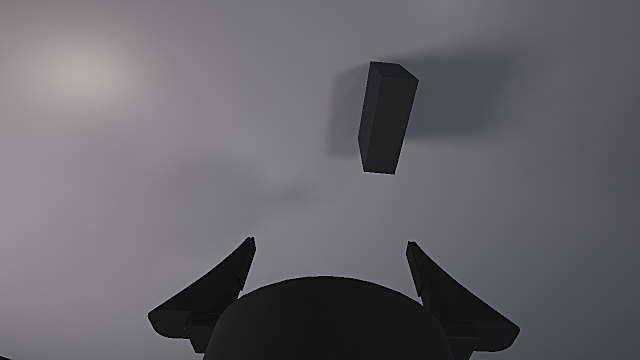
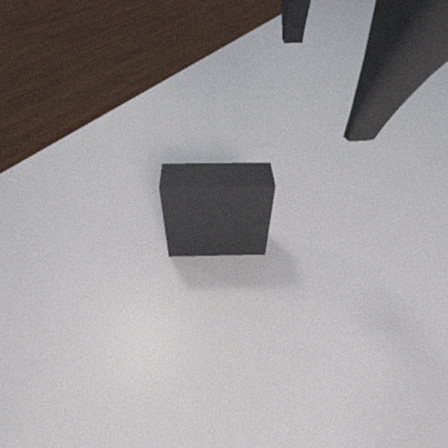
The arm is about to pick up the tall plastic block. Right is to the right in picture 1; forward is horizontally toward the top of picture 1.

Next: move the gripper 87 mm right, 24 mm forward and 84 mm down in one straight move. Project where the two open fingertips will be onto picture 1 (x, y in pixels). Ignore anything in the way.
(393, 143) and (506, 145)

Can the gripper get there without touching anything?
No.

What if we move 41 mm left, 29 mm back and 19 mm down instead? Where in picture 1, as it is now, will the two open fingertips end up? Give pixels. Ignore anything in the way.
(206, 252) and (329, 256)

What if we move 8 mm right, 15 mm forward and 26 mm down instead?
(276, 195) and (415, 198)

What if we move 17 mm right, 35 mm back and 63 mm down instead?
(300, 220) and (403, 223)

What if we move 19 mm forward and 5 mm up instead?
(248, 220) and (415, 224)
